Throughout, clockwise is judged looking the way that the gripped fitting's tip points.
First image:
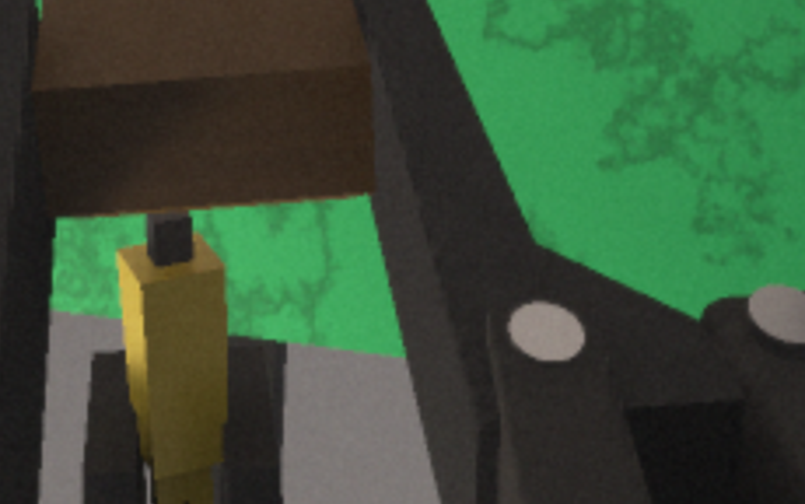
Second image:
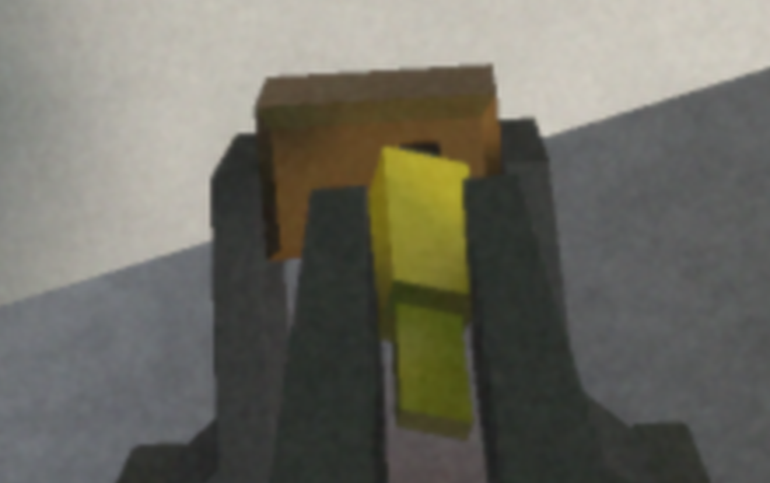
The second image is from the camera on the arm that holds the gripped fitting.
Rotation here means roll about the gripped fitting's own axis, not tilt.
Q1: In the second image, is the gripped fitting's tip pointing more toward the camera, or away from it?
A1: Away
